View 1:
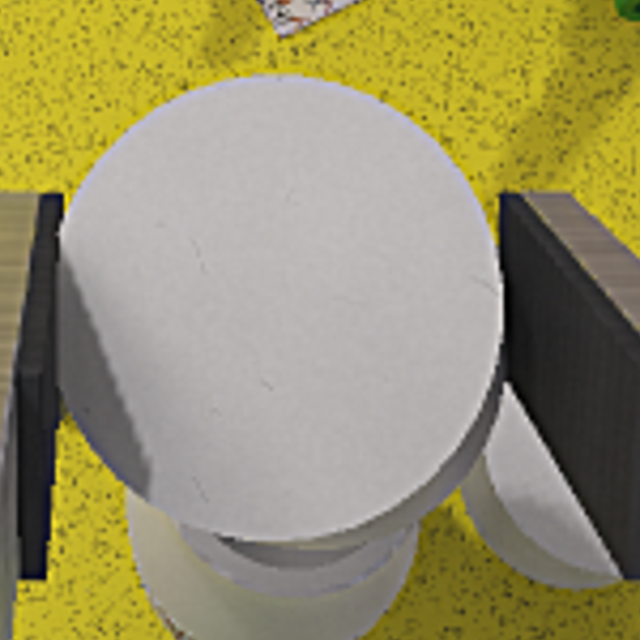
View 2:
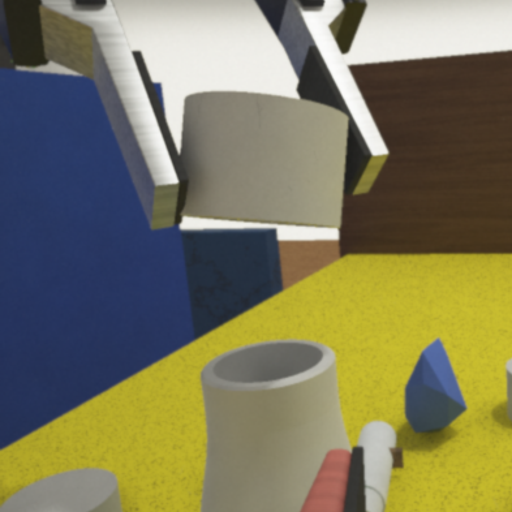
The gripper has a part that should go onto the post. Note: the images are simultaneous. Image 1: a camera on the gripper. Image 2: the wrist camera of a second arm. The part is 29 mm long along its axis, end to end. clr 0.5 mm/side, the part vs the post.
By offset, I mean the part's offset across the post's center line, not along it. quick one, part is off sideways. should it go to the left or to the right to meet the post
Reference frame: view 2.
to the left
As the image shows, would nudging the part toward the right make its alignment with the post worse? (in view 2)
Yes
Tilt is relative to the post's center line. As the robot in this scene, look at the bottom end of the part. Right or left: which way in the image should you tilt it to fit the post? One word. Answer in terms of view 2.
right
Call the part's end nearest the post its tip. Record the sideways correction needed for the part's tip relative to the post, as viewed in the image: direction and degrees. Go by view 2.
Right, 10.0°
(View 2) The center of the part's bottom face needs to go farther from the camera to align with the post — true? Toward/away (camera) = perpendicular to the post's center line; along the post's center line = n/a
yes
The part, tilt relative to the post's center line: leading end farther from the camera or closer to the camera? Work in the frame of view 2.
closer
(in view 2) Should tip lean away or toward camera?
away
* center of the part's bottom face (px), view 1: [308, 344]
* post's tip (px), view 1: [289, 447]
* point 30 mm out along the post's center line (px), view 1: [306, 399]
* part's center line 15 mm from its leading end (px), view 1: [288, 320]
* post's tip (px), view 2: [269, 360]
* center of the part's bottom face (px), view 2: [260, 222]
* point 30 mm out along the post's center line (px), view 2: [257, 254]
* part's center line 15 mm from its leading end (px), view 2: [264, 164]
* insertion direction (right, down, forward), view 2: [0.06, 0.98, 0.18]
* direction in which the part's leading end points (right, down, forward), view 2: [-0.07, 1.00, -0.01]
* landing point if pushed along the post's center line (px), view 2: [275, 364]
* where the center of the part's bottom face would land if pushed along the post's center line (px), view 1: [286, 416]
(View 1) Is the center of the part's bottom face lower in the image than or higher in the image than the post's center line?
higher
